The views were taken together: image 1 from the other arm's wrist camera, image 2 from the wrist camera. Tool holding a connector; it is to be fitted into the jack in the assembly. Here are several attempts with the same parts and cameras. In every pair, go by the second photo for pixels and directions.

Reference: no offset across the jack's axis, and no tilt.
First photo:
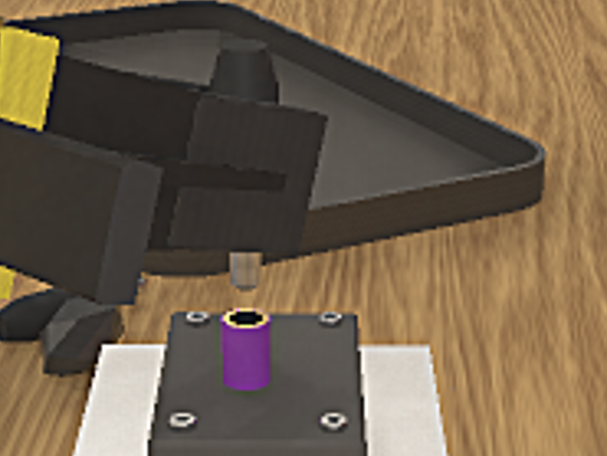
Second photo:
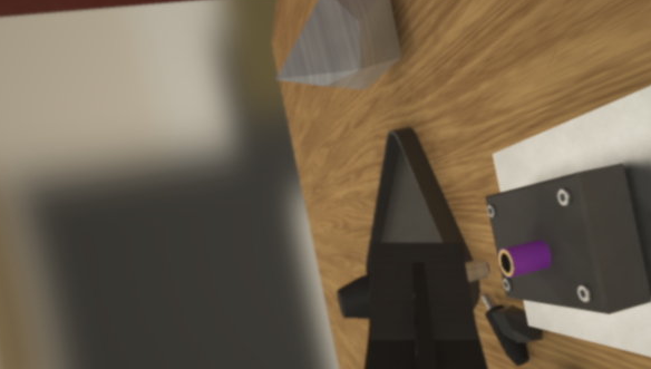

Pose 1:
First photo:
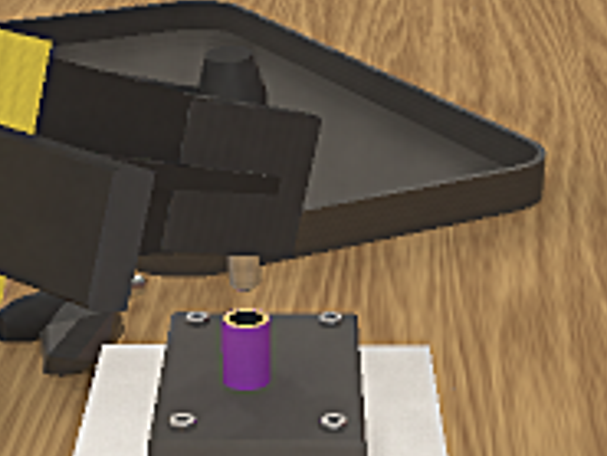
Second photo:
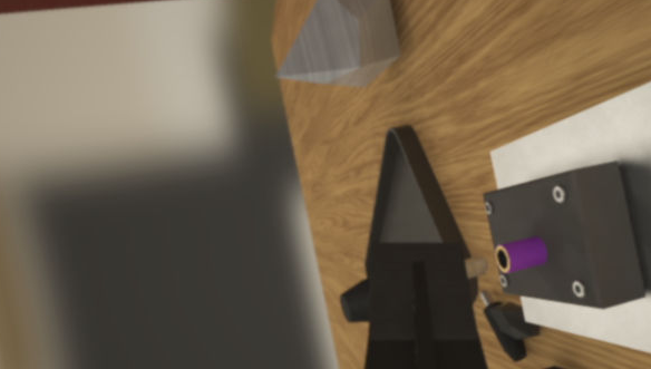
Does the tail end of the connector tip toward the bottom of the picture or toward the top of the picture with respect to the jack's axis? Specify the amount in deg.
Down, 4°
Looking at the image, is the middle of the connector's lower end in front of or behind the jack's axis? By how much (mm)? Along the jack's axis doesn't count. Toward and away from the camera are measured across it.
In front, 0.1 mm
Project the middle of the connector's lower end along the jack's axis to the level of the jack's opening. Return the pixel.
(502, 259)
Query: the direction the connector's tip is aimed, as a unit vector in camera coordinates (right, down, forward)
[0.91, -0.25, 0.35]

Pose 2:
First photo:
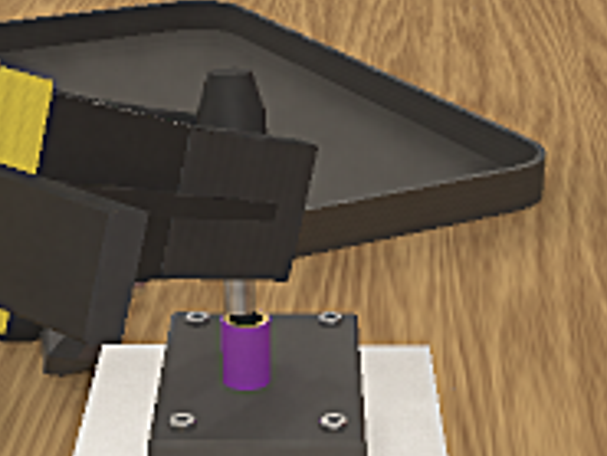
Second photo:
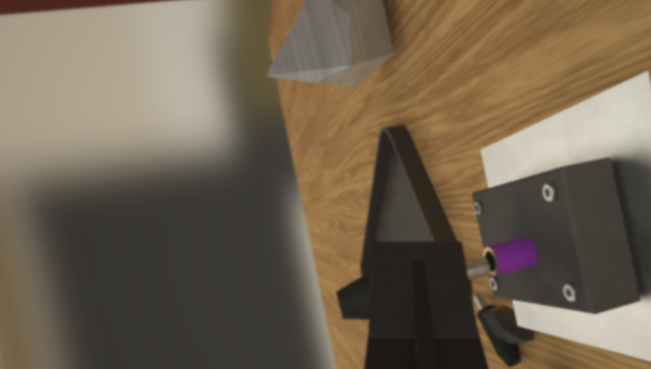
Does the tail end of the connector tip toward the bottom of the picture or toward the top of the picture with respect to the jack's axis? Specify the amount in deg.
Down, 1°
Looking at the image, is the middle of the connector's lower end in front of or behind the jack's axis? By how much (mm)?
Behind, 0.9 mm
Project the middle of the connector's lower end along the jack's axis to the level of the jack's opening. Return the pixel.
(489, 264)
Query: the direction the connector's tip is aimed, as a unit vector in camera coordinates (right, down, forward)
[0.96, -0.25, 0.13]

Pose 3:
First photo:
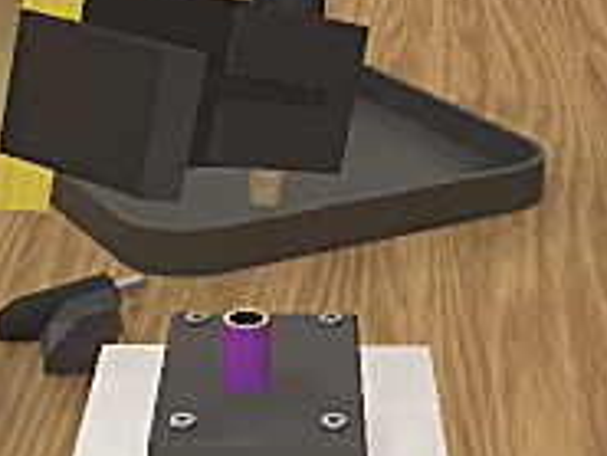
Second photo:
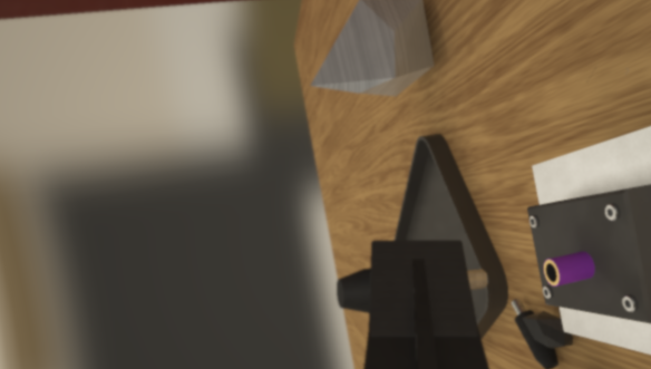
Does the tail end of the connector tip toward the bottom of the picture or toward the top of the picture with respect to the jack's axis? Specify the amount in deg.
Up, 6°
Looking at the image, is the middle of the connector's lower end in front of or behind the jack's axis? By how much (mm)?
In front, 2.9 mm
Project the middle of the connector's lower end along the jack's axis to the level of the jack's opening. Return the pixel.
(554, 262)
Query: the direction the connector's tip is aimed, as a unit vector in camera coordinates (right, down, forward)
[0.94, -0.06, 0.33]

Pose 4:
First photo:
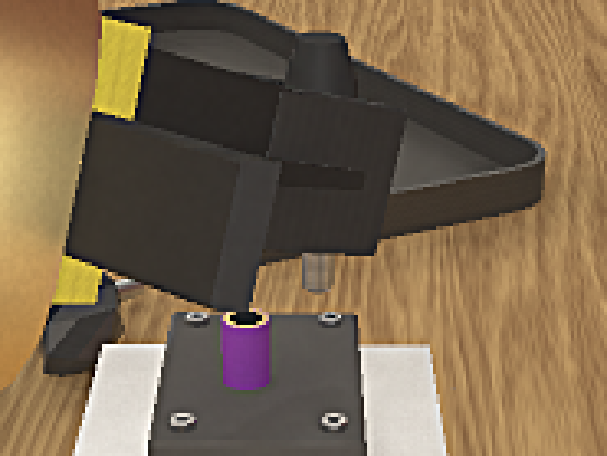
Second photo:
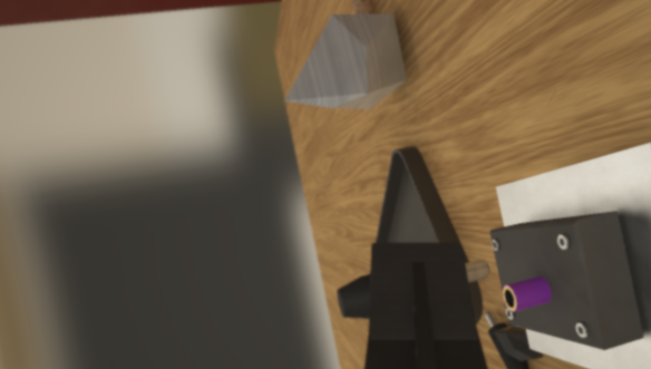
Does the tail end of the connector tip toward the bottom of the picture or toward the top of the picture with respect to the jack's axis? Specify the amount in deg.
0°
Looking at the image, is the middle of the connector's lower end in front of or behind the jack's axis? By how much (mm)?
In front, 13.0 mm
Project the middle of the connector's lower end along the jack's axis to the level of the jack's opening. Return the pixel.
(519, 260)
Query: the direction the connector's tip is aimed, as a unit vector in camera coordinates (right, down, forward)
[0.95, -0.20, 0.25]
